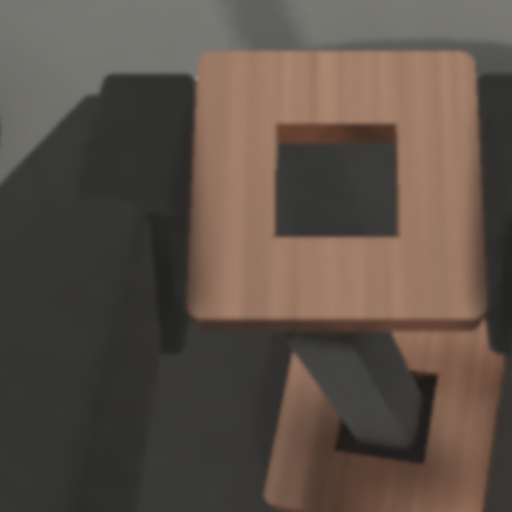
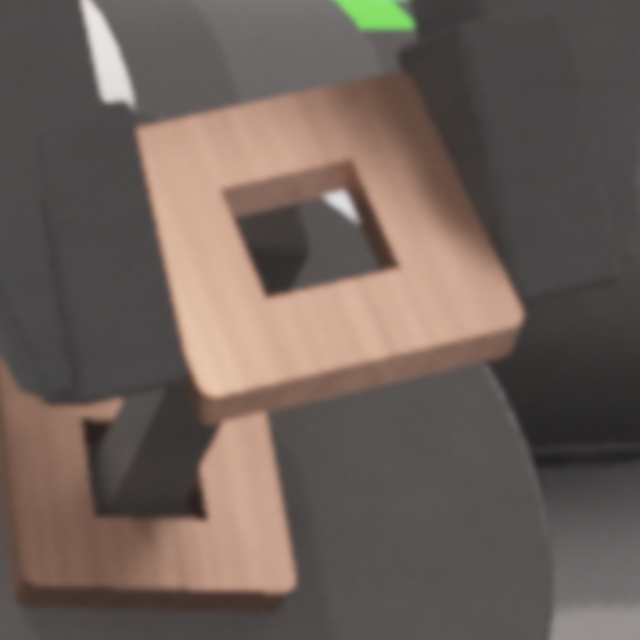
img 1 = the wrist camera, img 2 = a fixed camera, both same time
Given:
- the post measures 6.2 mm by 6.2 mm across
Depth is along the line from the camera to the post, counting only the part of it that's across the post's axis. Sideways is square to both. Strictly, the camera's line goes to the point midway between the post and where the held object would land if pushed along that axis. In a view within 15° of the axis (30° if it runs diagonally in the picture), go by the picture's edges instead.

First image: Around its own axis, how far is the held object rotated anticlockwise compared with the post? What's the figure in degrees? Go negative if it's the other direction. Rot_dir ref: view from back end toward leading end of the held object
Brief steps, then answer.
Across its leading end, its midline runs from (197, 197) to (475, 197)
Matched to the post, that would run from (200, 173) to (474, 221)
So it's rolled about 11° anticlockwise
Final answer: 11
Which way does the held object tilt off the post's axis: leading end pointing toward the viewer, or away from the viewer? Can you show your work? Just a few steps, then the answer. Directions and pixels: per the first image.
Leading end at (336, 197)
10 mm back along its center line: (337, 150)
If it were straight, that would be at (313, 148)
The difference has a component of 11.7 px toward the viewer
At about 11.33 px/mm, that's 11.7 / 11.33 = 1.0 mm
Its back end leans asin(1.0 / 10) = 6° that way, so its leading end points away from the viewer
Final answer: away
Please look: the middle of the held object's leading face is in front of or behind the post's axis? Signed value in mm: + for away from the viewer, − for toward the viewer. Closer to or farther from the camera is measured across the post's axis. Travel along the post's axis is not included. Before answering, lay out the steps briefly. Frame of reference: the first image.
The first image: leading end at (336, 197), post at (326, 311)
The second image: leading end at (302, 260), post at (266, 216)
Let g be the gap along the axis, d the offset away from the first image's camera, and s the offset to the right in the first image
s ≈ 5.3 mm
In the first image it looks 7.8 mm out along the axis: 0.36 g + 0.93 d - 0.06 s = 7.8
In the second image it looks -1.8 mm out along the axis: 0.67 g - 0.31 d - 0.68 s = -1.8
Solving: g = 5.7 mm, d = 6.5 mm
Final answer: 6.5
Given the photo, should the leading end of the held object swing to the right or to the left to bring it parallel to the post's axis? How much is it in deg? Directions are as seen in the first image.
right, 9°
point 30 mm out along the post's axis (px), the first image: (243, 171)
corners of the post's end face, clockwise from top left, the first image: (303, 278), (361, 285), (350, 344), (291, 336)
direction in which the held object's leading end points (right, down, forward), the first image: [0.00, 0.41, 0.91]
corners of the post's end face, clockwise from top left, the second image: (227, 186), (294, 189), (305, 245), (238, 242)
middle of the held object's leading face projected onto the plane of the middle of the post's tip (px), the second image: (279, 306)
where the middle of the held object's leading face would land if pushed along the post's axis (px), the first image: (347, 221)
